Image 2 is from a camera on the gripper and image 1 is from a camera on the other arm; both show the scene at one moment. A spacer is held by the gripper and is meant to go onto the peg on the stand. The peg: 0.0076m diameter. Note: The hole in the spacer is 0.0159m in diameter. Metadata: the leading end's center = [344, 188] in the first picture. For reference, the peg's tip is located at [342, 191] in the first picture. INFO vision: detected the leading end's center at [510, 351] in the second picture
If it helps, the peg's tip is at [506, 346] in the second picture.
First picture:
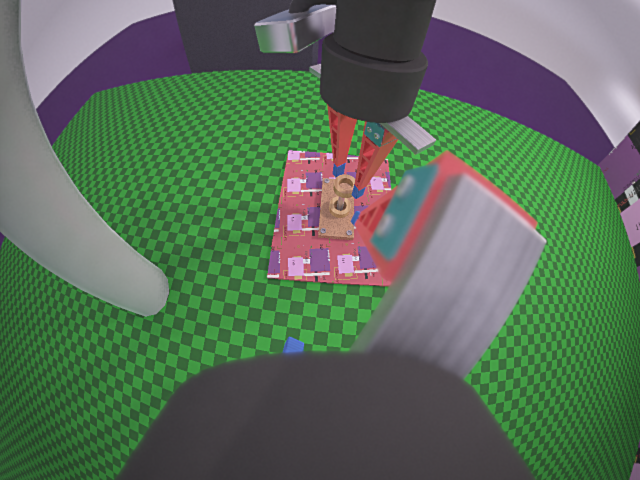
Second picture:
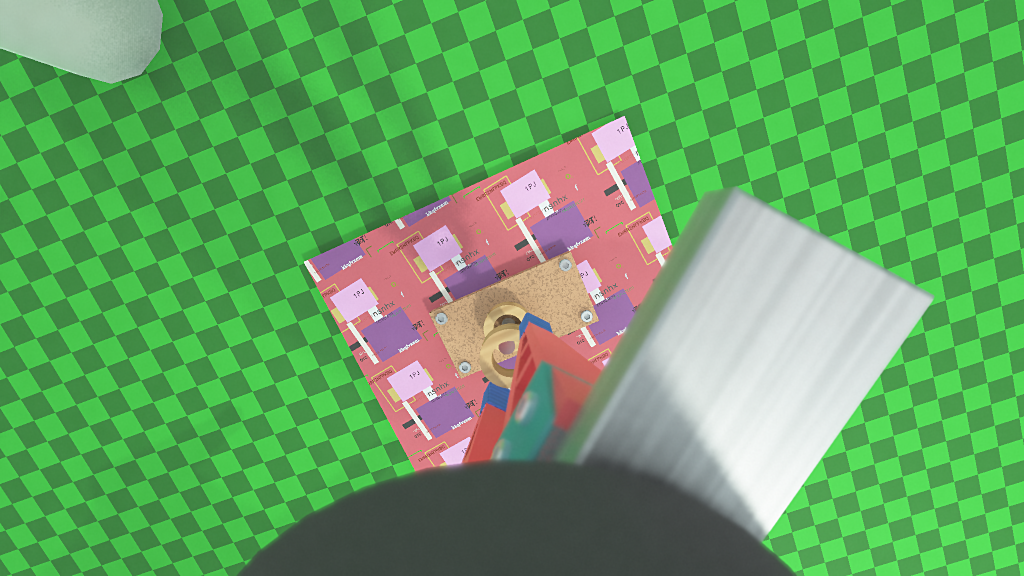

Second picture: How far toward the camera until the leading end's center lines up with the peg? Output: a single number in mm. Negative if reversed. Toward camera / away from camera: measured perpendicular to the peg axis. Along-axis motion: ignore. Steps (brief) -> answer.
The second picture: leading end at [510, 351], peg at [506, 346]
The first picture: leading end at [344, 188], peg at [342, 191]
Let g be the gap along the axis, d the offset away from the second picture's camera, and s the offset to the right in the second picture
s ≈ 1.9 mm
In the second picture it looks 2.2 mm out along the axis: 0.33 g + 0.94 d - 0.02 s = 2.2
In the first picture it looks 3.7 mm out along the axis: 0.59 g - 0.26 d + 0.76 s = 3.7
Solving: g = 4.2 mm, d = 0.9 mm
Final answer: 0.9
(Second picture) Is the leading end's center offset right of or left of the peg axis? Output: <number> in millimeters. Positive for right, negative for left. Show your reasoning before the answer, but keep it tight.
Leading end at [510, 351], peg at [506, 346]
Gap along the axis ≈ 4.2 mm
Pushed straight on, it lands at [510, 348]
Its miss has a component of 4.3 px right
Scale that way ≈ 2.21 px/mm
Offset = 4.3 / 2.21 = 1.9 mm
Final answer: 1.9
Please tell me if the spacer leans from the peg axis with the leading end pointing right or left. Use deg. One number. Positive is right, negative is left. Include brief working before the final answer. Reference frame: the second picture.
Leading end at [510, 351]
10 mm back along its center line: [510, 360]
If it were straight, that would be at [510, 360]
The difference has a component of 0.0 px right
At about 2.42 px/mm, that's 0.0 / 2.42 = 0.0 mm
Its tail end leans asin(0.0 / 10) = 0° that way
Final answer: 0
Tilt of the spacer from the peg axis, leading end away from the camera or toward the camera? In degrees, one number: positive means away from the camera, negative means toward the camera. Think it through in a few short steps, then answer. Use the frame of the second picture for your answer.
If it were straight, the spacer would be seen about 20° from end-on
It's seen about 20° from end-on
Its tail end leans 20 - 20 = 0°
Final answer: 0
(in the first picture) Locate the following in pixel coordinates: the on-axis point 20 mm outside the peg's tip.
[345, 180]
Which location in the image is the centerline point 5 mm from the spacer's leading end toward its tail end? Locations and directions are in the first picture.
[345, 185]
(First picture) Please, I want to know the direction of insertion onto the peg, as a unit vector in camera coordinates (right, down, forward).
[-0.06, 0.43, 0.90]
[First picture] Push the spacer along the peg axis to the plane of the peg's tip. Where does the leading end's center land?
[344, 190]
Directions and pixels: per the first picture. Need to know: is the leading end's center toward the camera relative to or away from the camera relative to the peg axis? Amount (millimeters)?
1.5 mm away
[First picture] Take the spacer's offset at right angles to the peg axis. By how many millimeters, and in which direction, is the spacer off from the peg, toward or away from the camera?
1.5 mm away from the camera
